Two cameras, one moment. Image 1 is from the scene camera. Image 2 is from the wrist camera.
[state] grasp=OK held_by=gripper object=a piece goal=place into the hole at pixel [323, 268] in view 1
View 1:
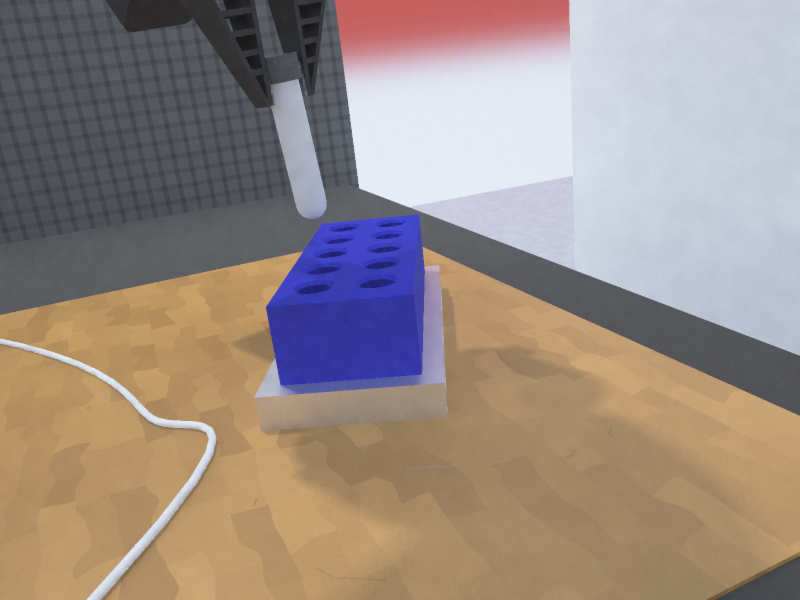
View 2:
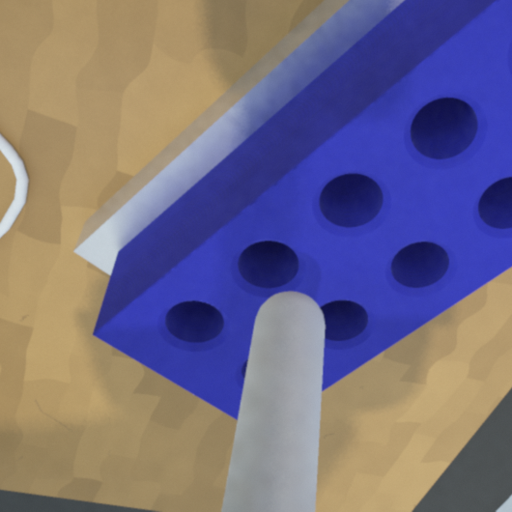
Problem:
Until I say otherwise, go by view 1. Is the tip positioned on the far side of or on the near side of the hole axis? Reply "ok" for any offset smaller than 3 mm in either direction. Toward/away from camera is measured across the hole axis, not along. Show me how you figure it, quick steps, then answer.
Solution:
View 1: tip at (314, 218), hole at (323, 268)
View 2: tip at (292, 303), hole at (268, 269)
Let g be the gap along the axis, d the offset away from view 1's camera, and s the offset to the right in view 1
s ≈ -0.3 mm
In view 1 it looks 22.6 mm out along the axis: 0.96 g + 0.27 d = 22.6
In view 2 it looks 6.8 mm out along the axis: 0.63 g - 0.65 d + 0.43 s = 6.8
Solving: g = 20.9 mm, d = 9.6 mm
Answer: far side
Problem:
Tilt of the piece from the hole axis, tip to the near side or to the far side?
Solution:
far side
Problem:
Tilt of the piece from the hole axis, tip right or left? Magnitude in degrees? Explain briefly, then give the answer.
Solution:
Tip at (314, 218)
50 mm back along its center line: (287, 103)
If it were straight, that would be at (296, 101)
The difference has a component of 9.9 px left
At about 2.41 px/mm, that's 9.9 / 2.41 = 4.1 mm
Its back end leans asin(4.1 / 50) = 5° that way, so its tip points right
Answer: right, 5 degrees
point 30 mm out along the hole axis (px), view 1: (313, 201)
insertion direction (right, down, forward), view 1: [0.11, 0.94, 0.33]
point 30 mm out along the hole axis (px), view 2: (267, 365)
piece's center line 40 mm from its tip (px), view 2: (272, 477)
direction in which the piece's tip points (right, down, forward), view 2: [0.00, -0.60, 0.80]
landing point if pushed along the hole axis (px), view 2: (290, 241)
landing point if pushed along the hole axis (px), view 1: (321, 262)
